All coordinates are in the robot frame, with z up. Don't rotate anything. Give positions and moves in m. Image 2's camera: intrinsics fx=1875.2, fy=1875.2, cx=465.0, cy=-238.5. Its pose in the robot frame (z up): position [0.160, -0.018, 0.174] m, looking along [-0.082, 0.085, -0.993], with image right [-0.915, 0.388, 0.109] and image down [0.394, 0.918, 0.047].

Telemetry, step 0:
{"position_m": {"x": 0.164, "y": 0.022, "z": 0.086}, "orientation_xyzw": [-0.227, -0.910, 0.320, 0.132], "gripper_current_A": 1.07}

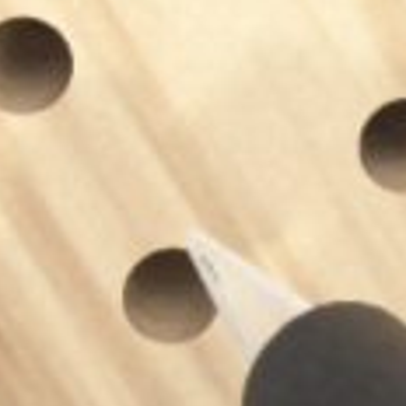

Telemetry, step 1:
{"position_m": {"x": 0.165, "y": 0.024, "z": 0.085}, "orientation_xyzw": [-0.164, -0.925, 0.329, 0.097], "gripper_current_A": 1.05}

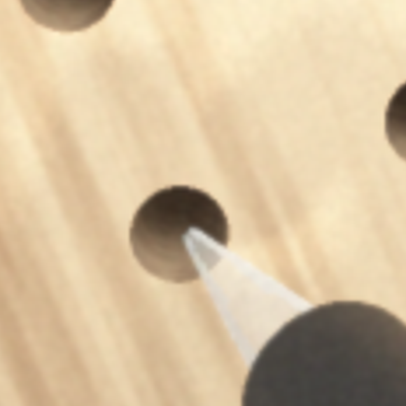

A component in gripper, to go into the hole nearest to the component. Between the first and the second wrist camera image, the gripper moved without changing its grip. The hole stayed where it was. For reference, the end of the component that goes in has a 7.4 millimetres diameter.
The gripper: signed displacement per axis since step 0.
{"x": 0.001, "y": 0.002, "z": -0.001}
